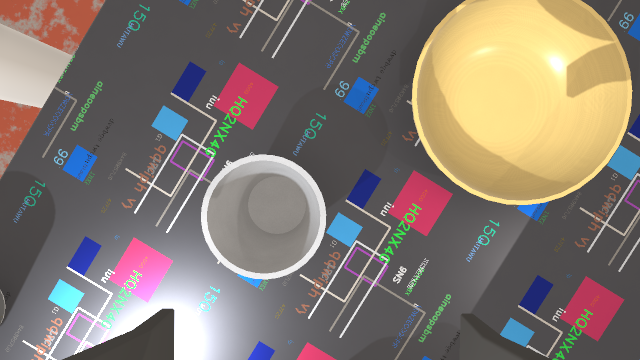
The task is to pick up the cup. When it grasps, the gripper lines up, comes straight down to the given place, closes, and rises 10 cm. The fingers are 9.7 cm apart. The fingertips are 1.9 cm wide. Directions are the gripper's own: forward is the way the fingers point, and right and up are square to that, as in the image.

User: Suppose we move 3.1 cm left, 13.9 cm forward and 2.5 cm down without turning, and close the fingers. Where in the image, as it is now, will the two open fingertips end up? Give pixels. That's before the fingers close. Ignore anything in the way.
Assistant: (197, 290) and (343, 293)

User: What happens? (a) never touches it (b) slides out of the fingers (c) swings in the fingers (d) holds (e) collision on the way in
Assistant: a
